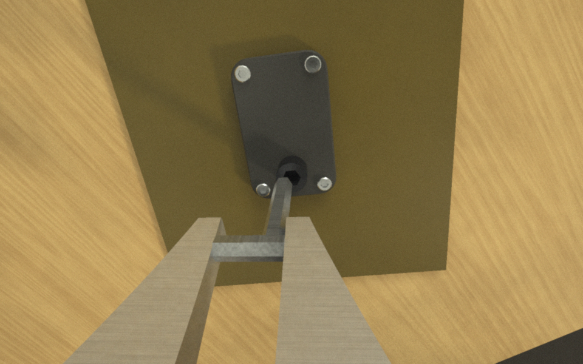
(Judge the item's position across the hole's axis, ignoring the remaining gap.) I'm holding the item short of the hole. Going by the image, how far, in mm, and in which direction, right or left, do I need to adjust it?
3 mm, right
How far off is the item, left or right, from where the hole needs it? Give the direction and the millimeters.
3 mm left
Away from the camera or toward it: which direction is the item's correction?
Toward the camera.
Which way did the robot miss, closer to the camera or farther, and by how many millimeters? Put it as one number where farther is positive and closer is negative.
+3 mm
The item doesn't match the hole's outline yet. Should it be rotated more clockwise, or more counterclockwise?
It should be rotated more counterclockwise.
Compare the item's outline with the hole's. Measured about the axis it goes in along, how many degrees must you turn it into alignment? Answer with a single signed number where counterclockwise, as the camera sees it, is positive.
+5 degrees
